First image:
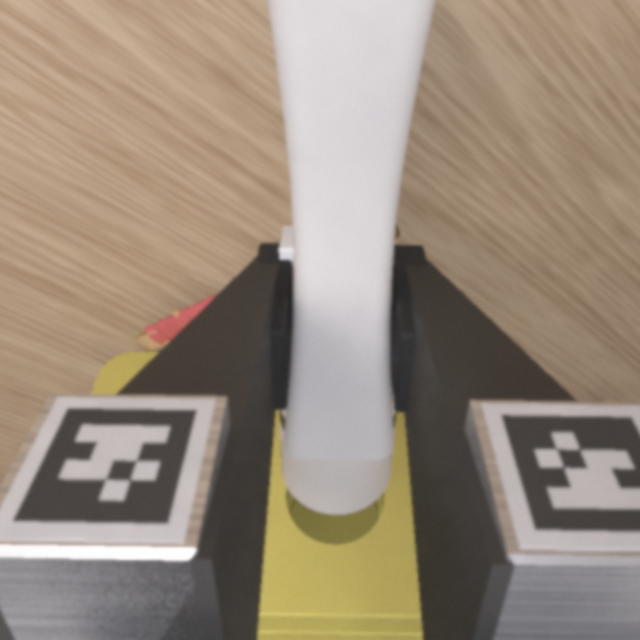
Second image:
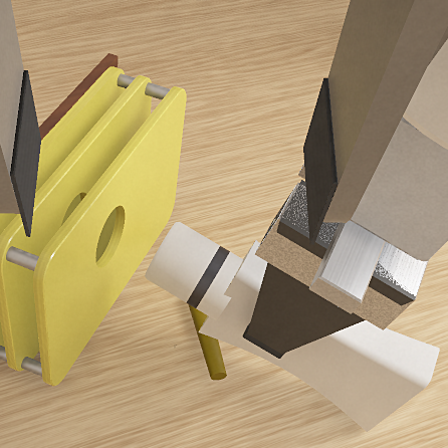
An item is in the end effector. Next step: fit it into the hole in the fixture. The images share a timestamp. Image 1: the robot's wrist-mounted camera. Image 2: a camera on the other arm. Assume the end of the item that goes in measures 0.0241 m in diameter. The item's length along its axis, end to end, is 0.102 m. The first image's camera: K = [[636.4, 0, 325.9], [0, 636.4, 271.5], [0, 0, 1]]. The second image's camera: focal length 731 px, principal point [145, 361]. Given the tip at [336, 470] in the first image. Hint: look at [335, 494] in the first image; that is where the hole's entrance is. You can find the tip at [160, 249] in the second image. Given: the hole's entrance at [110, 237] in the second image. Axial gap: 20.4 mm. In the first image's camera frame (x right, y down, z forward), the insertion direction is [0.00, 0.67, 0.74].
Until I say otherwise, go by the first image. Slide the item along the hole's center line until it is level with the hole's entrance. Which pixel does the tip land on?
[335, 506]
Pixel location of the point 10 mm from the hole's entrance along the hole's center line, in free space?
[335, 476]
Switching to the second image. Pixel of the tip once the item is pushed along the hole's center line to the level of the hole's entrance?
[110, 230]
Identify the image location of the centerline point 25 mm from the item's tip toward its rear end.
[219, 284]
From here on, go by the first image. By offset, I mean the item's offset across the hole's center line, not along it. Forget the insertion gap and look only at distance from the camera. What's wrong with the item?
Too close to the camera.
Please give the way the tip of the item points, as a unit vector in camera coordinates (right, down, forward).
[-0.01, 0.84, 0.55]
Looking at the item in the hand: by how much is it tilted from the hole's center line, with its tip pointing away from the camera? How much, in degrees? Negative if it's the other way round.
-15
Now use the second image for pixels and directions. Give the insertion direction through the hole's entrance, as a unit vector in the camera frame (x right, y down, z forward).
[-0.91, -0.37, 0.21]
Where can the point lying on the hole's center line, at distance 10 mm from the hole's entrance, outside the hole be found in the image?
[134, 246]
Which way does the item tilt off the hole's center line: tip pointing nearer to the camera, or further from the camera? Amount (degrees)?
Nearer, 11°
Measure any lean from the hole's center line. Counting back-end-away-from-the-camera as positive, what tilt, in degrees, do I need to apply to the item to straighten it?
-11 degrees
